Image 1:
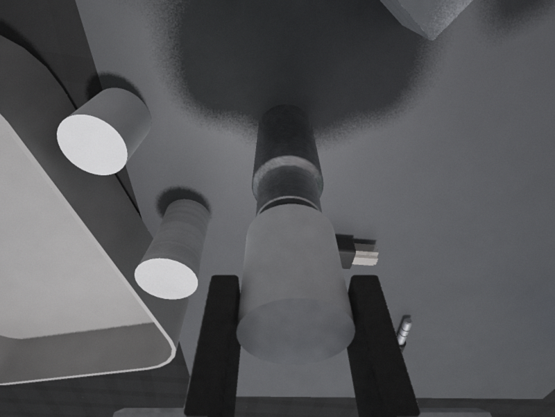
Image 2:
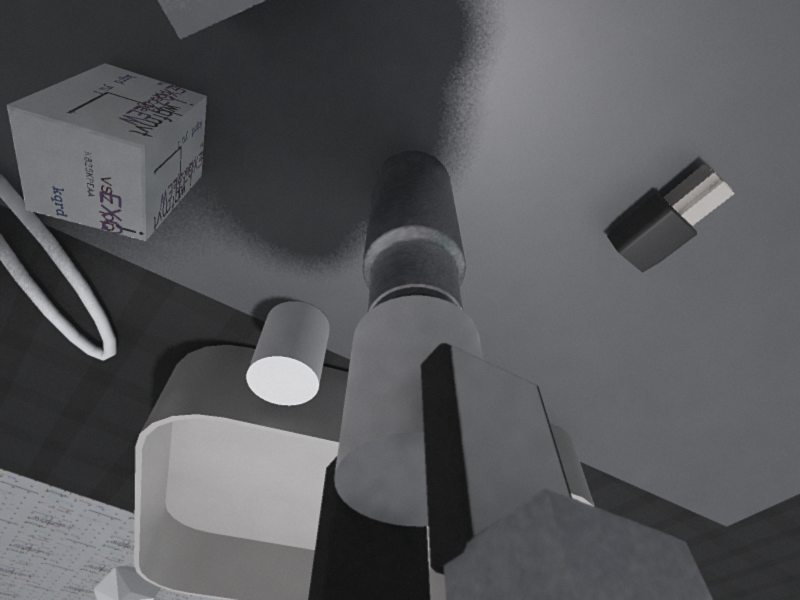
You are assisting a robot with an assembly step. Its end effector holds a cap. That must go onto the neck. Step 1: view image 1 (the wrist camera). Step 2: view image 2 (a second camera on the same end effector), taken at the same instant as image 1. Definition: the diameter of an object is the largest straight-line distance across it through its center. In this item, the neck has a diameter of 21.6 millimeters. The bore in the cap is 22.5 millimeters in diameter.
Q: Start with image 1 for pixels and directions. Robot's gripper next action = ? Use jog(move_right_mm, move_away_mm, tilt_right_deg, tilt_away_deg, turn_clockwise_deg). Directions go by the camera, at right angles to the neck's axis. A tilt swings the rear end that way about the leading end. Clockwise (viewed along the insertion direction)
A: jog(-0.2, 0.1, 0, 0, 0)
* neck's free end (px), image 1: (289, 224)
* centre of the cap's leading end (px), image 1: (290, 238)
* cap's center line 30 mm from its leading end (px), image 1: (295, 328)
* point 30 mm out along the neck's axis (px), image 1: (292, 304)
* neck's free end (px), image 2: (415, 324)
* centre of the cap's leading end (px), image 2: (416, 344)
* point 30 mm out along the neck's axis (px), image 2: (418, 440)
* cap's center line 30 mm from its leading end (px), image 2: (419, 474)
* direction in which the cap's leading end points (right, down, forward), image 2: [0.01, -0.61, 0.79]
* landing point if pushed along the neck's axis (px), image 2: (415, 324)
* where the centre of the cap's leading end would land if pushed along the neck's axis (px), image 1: (289, 224)
